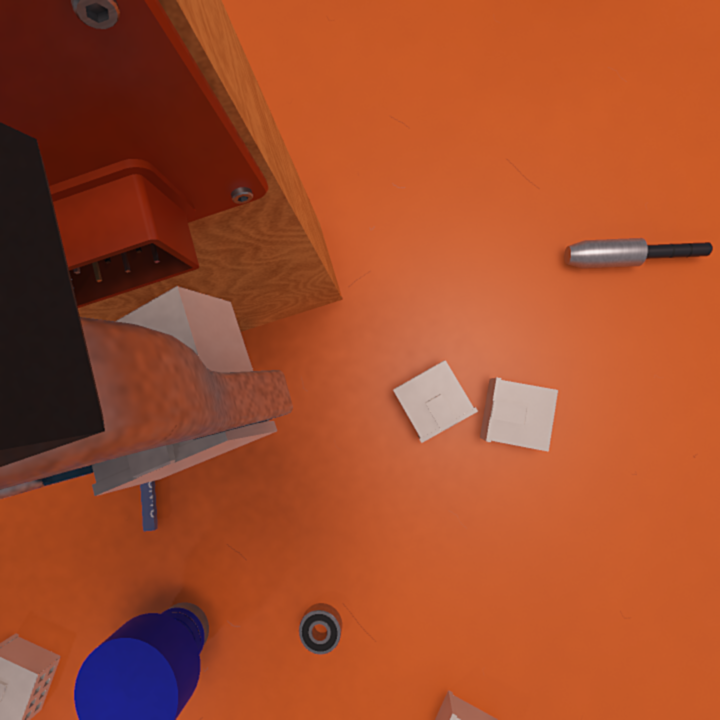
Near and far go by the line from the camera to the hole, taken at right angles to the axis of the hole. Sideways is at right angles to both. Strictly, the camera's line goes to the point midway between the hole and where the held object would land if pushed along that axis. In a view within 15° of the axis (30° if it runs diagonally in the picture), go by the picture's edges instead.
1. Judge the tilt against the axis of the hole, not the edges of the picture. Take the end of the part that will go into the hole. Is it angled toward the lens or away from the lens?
Away from the lens
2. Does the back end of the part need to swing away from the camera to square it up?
Yes
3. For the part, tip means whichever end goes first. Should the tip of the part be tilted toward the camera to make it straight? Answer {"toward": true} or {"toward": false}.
{"toward": true}
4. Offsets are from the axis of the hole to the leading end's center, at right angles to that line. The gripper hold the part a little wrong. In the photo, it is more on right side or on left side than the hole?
Right side
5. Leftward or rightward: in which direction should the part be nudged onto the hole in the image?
Leftward
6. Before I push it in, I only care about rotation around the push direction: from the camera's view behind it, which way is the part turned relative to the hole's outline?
Counterclockwise
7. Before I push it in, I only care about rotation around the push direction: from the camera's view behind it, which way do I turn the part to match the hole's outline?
Clockwise
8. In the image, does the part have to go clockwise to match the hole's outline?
Yes.
